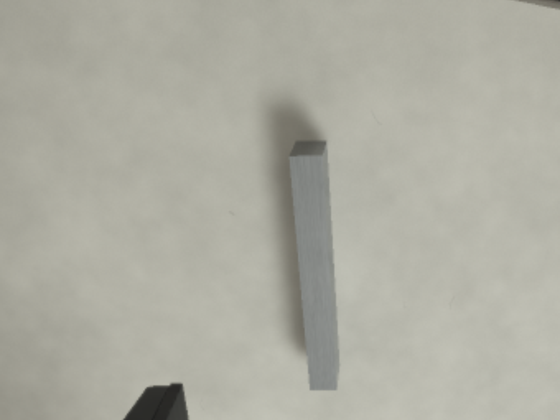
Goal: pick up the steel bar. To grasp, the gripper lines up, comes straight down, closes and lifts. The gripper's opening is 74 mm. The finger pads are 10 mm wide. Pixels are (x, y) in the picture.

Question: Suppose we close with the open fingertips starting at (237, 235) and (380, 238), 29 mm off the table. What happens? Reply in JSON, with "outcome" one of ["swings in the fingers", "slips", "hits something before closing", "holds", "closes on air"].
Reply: {"outcome": "closes on air"}
